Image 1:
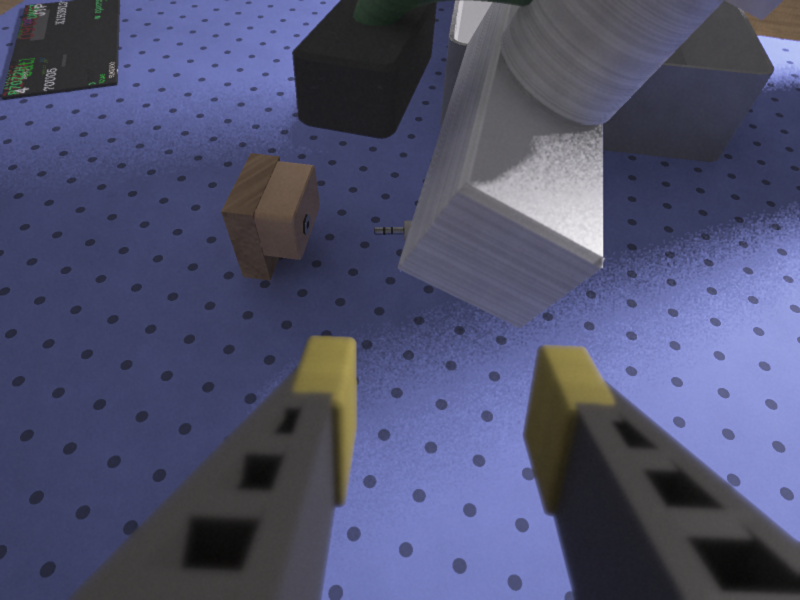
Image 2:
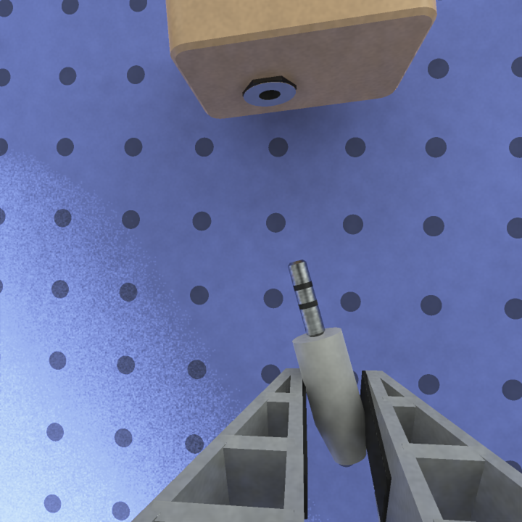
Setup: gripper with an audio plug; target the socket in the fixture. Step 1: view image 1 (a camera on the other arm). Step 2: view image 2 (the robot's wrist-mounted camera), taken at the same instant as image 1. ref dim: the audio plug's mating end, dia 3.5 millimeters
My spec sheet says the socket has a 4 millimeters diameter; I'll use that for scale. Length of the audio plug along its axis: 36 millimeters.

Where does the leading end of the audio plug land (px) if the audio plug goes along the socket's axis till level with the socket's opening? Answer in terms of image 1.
(309, 223)

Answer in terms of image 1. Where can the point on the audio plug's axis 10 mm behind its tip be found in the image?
(395, 230)

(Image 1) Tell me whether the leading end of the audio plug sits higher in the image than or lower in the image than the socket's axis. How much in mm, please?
0.9 mm higher

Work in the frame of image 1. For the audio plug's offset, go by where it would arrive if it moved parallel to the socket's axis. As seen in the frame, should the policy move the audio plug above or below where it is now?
Below

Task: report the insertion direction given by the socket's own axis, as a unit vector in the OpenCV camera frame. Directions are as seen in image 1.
[-0.99, -0.13, 0.07]

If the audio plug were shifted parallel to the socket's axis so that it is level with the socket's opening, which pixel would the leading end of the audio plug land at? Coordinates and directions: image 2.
(281, 95)

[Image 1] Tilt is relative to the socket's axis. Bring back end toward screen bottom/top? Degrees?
Toward screen bottom, 8°

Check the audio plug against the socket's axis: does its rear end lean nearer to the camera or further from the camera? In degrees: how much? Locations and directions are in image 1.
7 degrees further

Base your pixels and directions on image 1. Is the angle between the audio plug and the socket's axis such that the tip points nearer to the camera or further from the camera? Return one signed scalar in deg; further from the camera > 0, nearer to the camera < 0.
-7

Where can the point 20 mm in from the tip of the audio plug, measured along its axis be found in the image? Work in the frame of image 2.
(325, 367)

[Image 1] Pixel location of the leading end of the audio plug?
(374, 231)

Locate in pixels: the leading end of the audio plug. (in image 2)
(296, 261)

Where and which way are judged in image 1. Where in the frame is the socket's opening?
(307, 224)

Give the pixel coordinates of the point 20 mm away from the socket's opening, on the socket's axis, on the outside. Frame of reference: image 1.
(350, 230)

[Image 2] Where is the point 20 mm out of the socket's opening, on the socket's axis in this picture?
(279, 202)

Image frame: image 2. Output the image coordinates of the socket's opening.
(269, 94)
